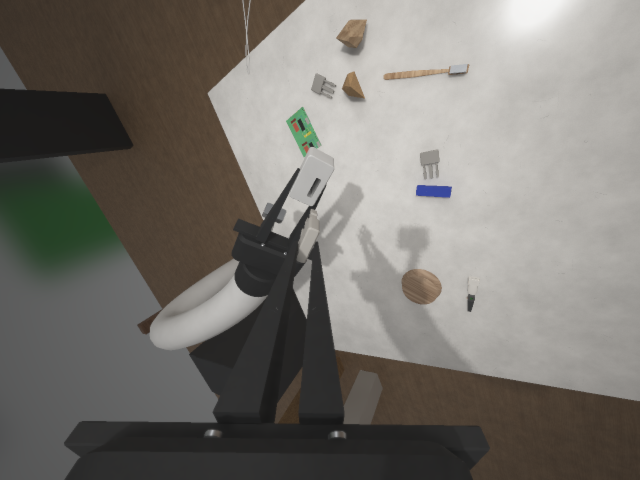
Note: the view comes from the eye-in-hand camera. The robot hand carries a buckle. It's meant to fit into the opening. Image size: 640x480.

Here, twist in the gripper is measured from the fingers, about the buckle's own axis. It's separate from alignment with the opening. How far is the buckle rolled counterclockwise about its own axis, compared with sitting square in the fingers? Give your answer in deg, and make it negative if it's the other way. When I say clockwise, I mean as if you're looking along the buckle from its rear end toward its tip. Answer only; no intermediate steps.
-23

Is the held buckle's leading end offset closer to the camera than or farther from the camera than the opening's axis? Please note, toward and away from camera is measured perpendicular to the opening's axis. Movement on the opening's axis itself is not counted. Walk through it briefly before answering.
Tip at [309, 221], opening at [313, 188]
Gap along the axis ≈ 70.9 mm
Pushed straight in, it lands at [313, 184]
Its miss has a component of 3.7 px closer to the camera
Scale that way ≈ 0.81 px/mm
Offset = 3.7 / 0.81 = 4.6 mm
Final answer: Closer

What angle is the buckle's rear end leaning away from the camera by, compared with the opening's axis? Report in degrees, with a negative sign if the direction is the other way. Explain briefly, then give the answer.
Tip at [309, 221]
30 mm back along its center line: [307, 236]
If it were straight, that would be at [306, 243]
The difference has a component of 6.4 px closer to the camera
At about 0.99 px/mm, that's 6.4 / 0.99 = 6.5 mm
Its rear end leans asin(6.5 / 30) = 13° that way, so its tip points farther from the camera
Final answer: -13

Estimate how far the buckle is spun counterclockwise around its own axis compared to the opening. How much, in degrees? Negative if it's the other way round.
4
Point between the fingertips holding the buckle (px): [306, 243]
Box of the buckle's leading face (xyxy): [301, 208, 317, 232]
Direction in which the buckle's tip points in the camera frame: [-0.01, -0.45, 0.89]
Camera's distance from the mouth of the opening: 27.4 cm
